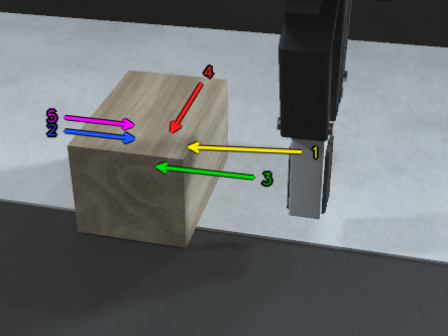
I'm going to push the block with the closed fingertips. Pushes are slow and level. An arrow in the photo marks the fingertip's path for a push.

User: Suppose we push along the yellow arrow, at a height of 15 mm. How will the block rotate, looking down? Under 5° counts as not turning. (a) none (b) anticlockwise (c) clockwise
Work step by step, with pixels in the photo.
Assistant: The push goes from [300, 151] to [189, 147].
In the photo, it goes mostly left.
The center of mass is at [155, 152]. Projected to the push's height, it's at [156, 163].
The push's line passes above the center of mass.
Pushing left, above the center of mass, turns it counterclockwise.
Answer: b
